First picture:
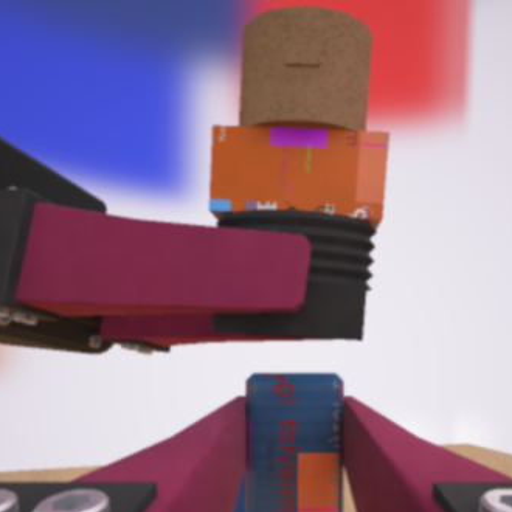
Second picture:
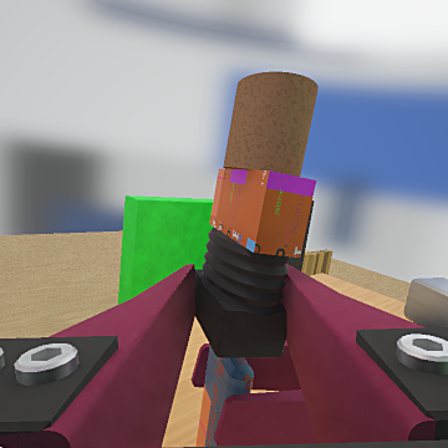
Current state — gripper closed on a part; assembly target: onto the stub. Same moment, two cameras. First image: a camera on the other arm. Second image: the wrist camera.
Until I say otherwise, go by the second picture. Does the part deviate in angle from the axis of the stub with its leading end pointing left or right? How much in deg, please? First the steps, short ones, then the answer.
Leading end at (230, 327)
50 mm back along its center line: (259, 170)
If it were straight, that would be at (254, 169)
The difference has a component of 5.3 px right
At about 3.44 px/mm, that's 5.3 / 3.44 = 1.5 mm
Its rear end leans asin(1.5 / 50) = 2° that way, so its leading end points left
So: left, 2°

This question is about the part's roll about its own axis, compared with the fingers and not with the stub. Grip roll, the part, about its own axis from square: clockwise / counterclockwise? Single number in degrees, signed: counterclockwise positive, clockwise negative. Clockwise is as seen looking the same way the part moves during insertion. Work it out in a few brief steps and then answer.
Across its leading end, its midline runs from (200, 327) to (258, 328)
Square in the fingers, that would run from (199, 322) to (260, 332)
So it's rolled about 19° counterclockwise
So: 19

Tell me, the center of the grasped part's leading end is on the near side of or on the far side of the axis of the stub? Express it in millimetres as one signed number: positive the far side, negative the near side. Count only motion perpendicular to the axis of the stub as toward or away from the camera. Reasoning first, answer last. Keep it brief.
The second picture: leading end at (230, 327), stub at (231, 350)
The first picture: leading end at (289, 336), stub at (294, 372)
Let g be the gap along the axis, d the offset away from the second picture's camera, and s the offset to the right in the second picture
s ≈ -1.6 mm
In the second picture it looks 6.8 mm out along the axis: 0.85 g + 0.53 d = 6.8
In the first picture it looks -1.4 mm across the axis (right is positive): 0.9 d - 0.43 s = -1.4
Solving: g = 9.4 mm, d = -2.3 mm
So: -2.3

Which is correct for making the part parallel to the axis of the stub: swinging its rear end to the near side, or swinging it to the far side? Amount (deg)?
near side, 5°

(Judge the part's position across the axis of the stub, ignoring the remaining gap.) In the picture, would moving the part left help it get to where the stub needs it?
No

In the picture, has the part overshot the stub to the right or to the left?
It has overshot to the left.

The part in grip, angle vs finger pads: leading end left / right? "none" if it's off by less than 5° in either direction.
left

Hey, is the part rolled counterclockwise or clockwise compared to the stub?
clockwise

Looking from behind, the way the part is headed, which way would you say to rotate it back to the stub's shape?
Counterclockwise.
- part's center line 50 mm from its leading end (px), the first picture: (301, 137)
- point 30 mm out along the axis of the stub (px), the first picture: (294, 255)
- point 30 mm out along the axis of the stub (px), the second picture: (245, 265)
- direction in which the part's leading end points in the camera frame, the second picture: [-0.18, 0.97, 0.15]
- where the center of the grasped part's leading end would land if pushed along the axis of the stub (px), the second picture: (226, 353)
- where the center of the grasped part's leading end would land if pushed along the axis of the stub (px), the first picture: (289, 372)

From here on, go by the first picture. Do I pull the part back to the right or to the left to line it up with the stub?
right

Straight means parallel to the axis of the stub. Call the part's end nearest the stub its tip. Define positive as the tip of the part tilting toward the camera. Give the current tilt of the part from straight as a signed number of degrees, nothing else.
-4

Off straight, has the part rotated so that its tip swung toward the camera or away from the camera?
Away from the camera
